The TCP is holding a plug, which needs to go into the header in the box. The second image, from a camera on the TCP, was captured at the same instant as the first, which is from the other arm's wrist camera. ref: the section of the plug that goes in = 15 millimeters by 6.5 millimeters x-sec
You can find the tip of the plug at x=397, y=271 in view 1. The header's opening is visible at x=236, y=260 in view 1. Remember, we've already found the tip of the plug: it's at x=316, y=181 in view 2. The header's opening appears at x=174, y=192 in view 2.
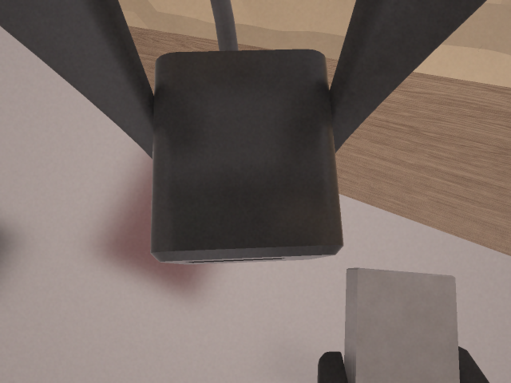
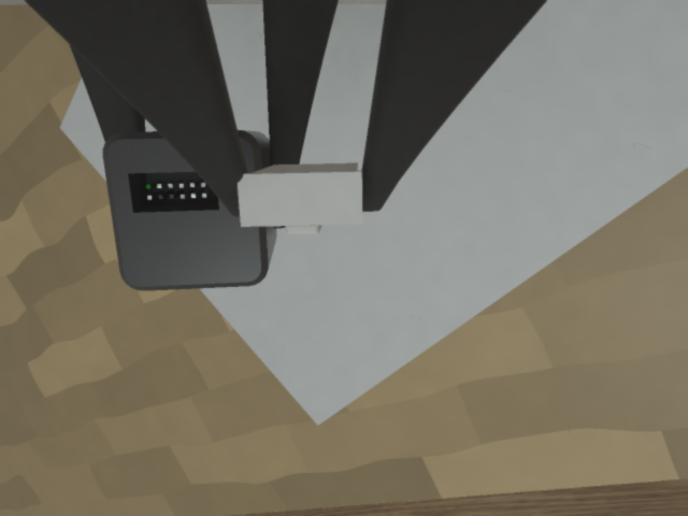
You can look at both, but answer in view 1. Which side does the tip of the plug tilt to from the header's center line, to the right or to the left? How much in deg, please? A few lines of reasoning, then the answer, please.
Tip at x=397, y=271
10 mm back along its center line: x=398, y=336
If it were straight, that would be at x=406, y=337
The difference has a component of 8.0 px to the left
At about 6.72 px/mm, that's 8.0 / 6.72 = 1.2 mm
Its tail end leans asin(1.2 / 10) = 7° that way, so its tip points to the right
=> 7 degrees right
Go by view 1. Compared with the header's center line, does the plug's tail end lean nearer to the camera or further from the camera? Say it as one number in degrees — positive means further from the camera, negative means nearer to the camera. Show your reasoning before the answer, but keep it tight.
If it were straight, the plug would be seen about 91° from end-on
It's seen about 89° from end-on
Its tail end leans 91 - 89 = 2° nearer to the camera, so its tip points further from the camera
=> -2
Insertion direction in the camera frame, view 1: [-0.04, -0.98, 0.22]
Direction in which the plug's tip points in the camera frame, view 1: [0.08, -0.97, 0.22]
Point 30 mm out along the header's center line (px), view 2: x=109, y=220
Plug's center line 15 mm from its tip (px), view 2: x=307, y=191
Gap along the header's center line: 2.8 mm
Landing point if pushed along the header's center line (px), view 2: x=316, y=180
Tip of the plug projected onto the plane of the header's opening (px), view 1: x=395, y=253
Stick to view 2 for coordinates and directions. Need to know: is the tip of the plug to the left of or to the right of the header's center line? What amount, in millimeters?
26.1 mm right
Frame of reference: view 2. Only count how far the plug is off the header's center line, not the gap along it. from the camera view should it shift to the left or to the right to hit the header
to the left
